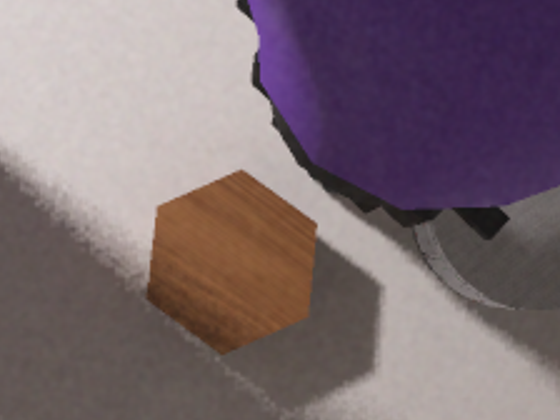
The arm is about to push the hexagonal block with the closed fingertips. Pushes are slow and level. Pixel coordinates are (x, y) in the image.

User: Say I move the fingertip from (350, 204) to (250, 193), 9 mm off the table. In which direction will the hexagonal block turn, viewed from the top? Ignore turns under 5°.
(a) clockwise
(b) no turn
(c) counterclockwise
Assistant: c

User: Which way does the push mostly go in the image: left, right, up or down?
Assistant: left
